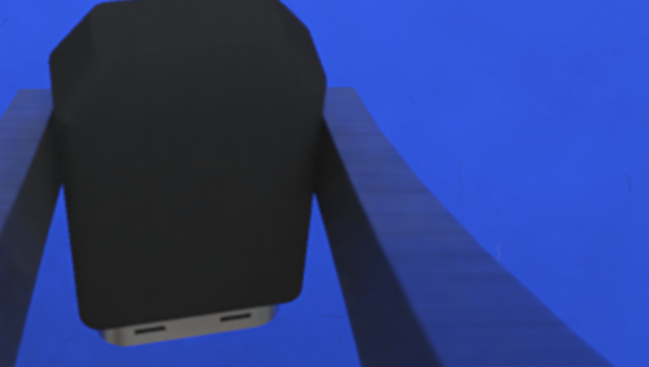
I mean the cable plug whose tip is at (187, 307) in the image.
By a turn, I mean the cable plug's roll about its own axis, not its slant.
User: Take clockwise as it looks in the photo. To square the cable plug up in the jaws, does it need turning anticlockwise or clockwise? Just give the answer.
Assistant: Clockwise

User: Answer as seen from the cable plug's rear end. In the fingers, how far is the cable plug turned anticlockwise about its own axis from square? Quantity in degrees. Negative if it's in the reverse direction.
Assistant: 9
